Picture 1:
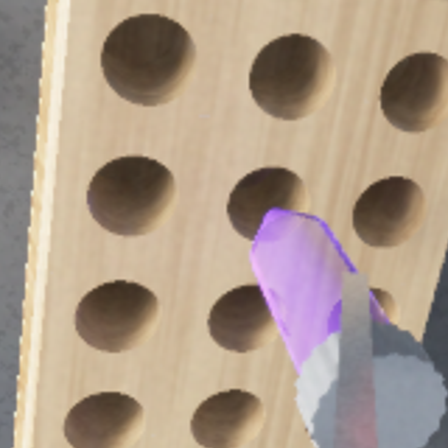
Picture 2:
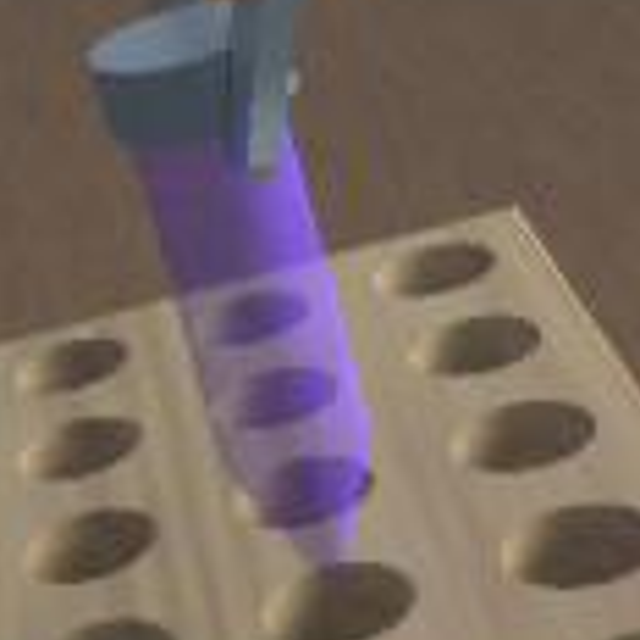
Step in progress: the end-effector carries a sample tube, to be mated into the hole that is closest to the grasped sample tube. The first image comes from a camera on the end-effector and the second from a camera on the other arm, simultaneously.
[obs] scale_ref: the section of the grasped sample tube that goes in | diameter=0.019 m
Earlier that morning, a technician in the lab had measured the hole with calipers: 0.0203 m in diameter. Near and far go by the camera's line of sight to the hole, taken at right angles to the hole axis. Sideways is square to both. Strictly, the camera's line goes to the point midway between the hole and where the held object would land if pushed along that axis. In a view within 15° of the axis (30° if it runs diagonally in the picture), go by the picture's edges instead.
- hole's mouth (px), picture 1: [268, 205]
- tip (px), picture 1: [275, 217]
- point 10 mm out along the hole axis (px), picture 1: [278, 223]
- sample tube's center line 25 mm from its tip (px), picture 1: [303, 269]
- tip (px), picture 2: [326, 560]
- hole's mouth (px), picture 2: [338, 604]
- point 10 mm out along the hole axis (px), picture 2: [320, 538]
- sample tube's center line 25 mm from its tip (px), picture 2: [279, 389]
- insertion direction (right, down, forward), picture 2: [0.30, 0.92, 0.27]
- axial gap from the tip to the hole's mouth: 0.66 cm
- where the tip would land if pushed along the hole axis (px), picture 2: [338, 604]
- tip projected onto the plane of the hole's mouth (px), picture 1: [268, 205]
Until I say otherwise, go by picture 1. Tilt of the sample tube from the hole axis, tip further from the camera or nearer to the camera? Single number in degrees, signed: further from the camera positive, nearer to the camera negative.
0
